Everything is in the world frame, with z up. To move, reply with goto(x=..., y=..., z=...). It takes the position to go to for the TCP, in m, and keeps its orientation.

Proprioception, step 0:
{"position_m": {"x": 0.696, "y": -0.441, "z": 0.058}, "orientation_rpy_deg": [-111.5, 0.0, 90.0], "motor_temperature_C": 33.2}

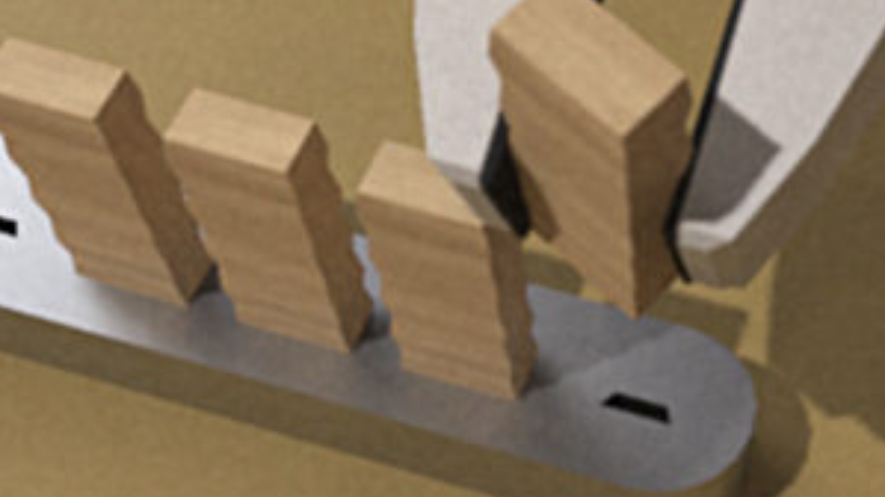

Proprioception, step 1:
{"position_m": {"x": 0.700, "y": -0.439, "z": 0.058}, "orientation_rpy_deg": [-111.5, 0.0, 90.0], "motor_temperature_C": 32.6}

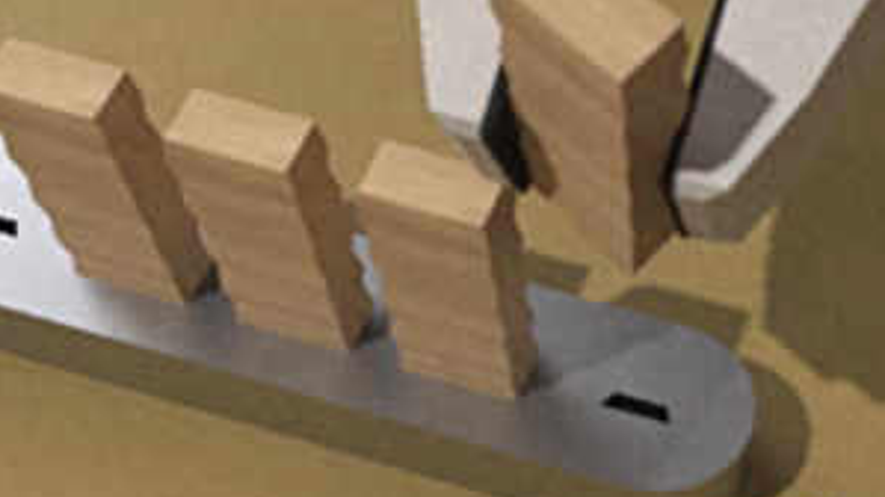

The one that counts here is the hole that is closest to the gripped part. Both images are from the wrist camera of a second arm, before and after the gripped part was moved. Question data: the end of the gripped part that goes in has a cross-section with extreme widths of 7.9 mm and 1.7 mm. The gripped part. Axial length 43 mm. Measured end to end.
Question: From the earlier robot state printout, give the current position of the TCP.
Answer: {"x": 0.700, "y": -0.439, "z": 0.058}
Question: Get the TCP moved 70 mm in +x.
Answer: goto(x=0.770, y=-0.439, z=0.058)
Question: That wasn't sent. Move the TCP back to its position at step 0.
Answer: goto(x=0.696, y=-0.441, z=0.058)
